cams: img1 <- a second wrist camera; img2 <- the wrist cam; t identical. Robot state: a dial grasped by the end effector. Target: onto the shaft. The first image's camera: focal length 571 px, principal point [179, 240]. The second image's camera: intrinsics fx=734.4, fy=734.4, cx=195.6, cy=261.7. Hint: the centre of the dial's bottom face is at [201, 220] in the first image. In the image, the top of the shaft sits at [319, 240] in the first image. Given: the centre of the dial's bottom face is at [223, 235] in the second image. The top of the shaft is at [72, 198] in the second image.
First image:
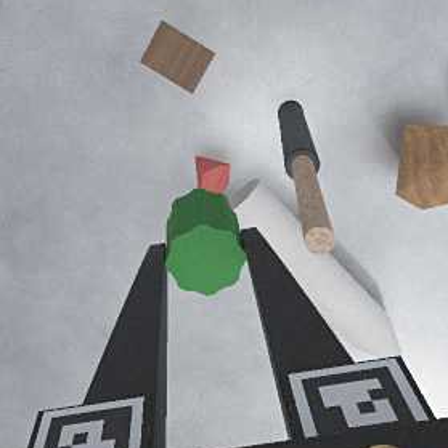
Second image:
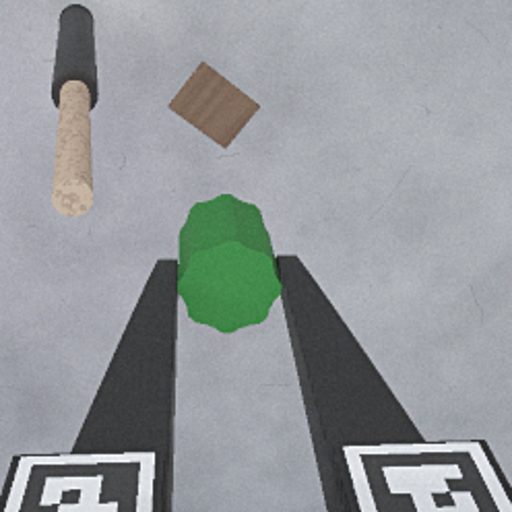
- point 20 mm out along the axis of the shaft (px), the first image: [327, 276]
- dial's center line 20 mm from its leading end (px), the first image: [205, 255]
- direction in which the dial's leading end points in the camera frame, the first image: [-0.01, -0.44, 0.90]
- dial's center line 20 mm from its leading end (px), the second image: [228, 281]
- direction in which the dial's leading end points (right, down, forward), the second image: [-0.01, -0.44, 0.90]
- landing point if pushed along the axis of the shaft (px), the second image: [222, 232]
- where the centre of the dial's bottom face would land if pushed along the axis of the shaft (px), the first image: [202, 218]
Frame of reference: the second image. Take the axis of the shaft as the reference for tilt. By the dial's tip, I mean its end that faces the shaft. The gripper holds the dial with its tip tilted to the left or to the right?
The tip is tilted to the right.
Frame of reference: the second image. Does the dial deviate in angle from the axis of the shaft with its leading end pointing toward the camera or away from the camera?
away
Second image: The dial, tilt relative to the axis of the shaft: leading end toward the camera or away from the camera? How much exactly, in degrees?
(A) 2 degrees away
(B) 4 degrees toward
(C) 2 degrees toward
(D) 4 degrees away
D
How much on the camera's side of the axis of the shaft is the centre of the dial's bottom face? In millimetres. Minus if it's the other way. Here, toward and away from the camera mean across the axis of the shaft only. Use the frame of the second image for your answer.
-13.4
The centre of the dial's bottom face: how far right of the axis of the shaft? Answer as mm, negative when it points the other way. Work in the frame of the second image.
+27.8
